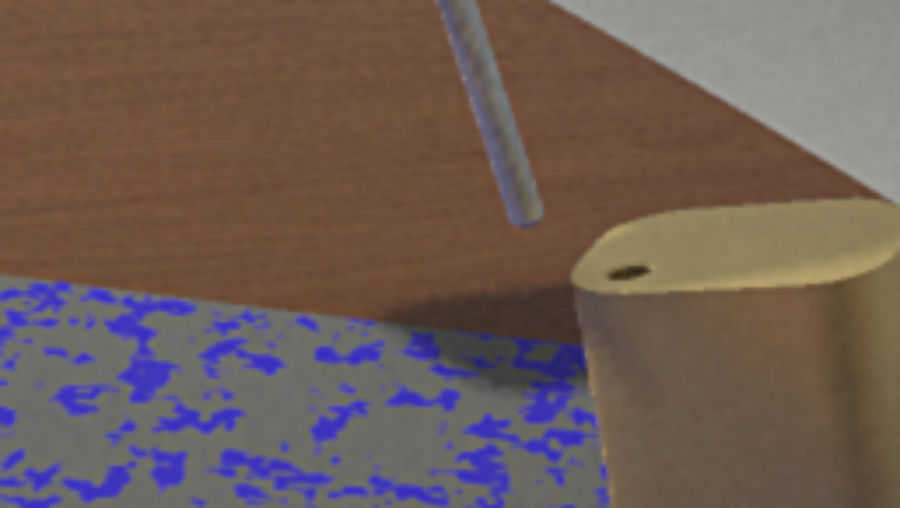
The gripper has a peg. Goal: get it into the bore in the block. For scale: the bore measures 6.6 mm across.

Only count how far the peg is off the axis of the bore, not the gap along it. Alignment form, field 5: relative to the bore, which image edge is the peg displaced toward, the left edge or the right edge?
Left edge
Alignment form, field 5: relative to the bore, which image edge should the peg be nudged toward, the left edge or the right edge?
Right edge
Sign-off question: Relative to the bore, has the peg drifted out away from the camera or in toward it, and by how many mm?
Out away from the camera, 26.5 mm
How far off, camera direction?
26.5 mm too far from the camera.
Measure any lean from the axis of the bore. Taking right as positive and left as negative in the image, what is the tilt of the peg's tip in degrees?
6°
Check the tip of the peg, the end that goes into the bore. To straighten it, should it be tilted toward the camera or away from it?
Toward the camera
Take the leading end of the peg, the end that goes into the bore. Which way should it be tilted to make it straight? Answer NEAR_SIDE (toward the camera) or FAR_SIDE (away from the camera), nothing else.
NEAR_SIDE
